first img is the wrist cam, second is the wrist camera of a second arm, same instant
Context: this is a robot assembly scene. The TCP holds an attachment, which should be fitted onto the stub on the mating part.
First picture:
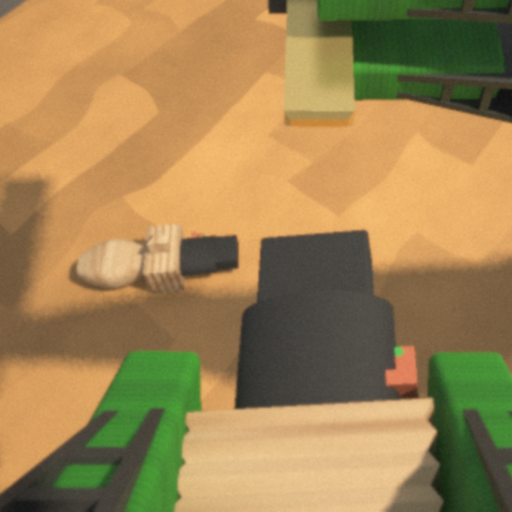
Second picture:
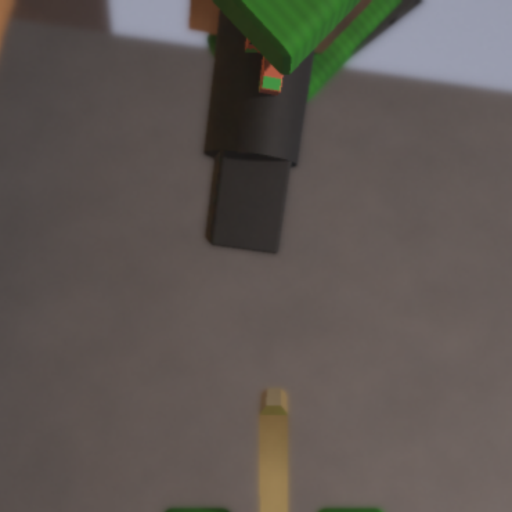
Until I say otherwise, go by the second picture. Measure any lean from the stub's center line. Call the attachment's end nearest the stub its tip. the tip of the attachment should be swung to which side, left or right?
right
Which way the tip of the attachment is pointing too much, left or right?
It points too much to the left.
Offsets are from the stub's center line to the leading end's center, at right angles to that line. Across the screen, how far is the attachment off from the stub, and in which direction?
4 mm to the left
